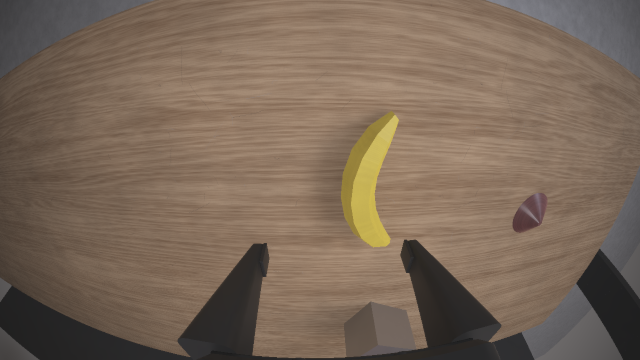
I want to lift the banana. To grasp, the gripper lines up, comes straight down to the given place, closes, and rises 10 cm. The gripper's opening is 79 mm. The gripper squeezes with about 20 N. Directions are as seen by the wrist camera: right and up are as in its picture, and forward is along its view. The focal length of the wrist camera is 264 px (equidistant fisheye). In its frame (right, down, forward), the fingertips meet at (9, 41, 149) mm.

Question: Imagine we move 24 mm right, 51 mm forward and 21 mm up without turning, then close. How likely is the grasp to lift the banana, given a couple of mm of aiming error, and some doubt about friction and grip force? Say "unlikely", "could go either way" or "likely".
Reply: could go either way

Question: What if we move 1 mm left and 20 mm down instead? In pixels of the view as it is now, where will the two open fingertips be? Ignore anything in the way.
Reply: (267, 281) and (398, 277)

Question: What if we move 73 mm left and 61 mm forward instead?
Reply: (200, 227) and (290, 229)

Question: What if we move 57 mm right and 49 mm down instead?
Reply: (362, 322) and (471, 307)

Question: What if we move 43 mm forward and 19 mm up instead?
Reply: (278, 210) and (385, 208)
